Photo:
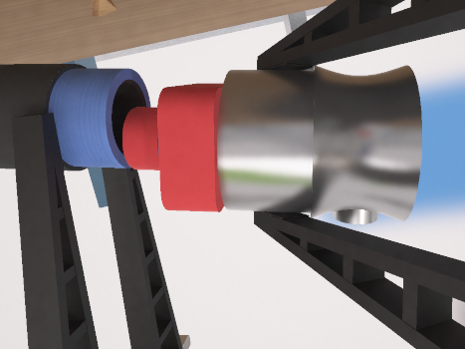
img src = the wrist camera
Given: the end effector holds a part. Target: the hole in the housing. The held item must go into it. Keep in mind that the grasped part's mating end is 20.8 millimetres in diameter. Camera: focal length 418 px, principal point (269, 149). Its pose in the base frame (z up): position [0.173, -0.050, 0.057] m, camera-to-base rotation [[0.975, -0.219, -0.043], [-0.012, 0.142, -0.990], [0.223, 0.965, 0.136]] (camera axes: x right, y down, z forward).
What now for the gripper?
Tilt the part's back end 2 degrees nearer to the camera, pivoting on its leading end. Move the part 6 mm toward the top of the picture. Then push it straight in.

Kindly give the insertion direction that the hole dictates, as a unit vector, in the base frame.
[-0.97, -0.12, -0.22]

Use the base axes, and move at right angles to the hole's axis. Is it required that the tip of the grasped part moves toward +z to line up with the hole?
no

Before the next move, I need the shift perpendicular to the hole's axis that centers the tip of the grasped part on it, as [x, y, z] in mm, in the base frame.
[1.6, -1.0, -6.2]

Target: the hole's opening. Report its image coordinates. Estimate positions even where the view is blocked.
(131, 118)

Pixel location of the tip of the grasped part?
(135, 138)

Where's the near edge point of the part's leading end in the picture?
(122, 138)

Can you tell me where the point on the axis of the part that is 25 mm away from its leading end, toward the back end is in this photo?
(209, 139)

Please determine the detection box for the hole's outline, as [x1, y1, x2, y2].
[113, 82, 146, 154]

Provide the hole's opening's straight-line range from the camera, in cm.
14.6 cm

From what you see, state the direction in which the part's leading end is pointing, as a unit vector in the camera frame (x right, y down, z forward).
[-1.00, -0.02, 0.09]

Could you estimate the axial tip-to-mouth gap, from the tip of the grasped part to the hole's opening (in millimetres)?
2

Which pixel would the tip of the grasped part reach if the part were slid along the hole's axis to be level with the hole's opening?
(130, 138)

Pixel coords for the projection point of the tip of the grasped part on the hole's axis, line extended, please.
(135, 118)
